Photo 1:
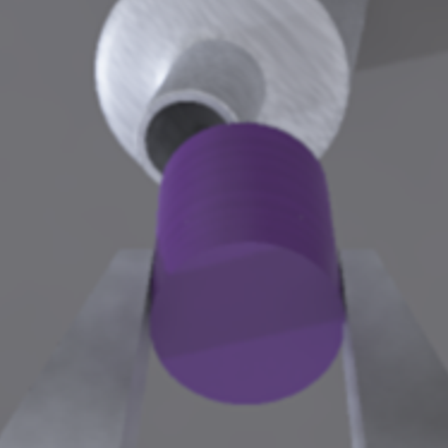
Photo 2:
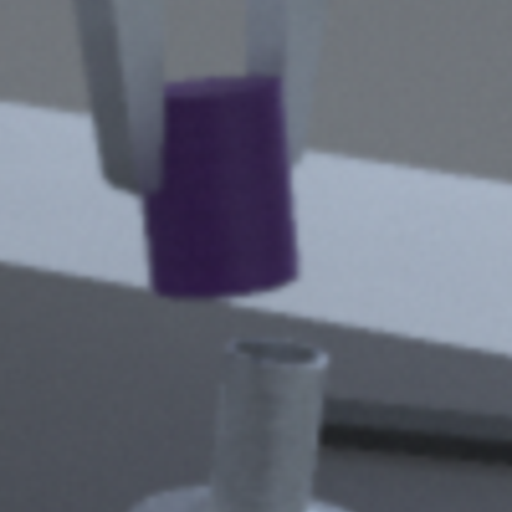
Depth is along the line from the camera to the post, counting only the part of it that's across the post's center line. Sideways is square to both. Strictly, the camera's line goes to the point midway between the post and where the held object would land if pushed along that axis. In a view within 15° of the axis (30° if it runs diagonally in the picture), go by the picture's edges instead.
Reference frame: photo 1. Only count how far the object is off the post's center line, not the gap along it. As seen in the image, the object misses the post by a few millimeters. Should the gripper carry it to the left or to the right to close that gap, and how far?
To the left, 7.3 mm
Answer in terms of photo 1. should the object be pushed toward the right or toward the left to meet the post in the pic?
toward the left
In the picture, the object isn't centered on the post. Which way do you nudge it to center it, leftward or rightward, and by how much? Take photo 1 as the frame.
Leftward, 7.3 mm
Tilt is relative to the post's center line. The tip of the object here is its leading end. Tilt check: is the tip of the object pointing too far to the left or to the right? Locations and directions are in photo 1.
left
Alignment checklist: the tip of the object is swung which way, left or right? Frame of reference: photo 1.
left
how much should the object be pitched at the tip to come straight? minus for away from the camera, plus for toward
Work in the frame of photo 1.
-4°
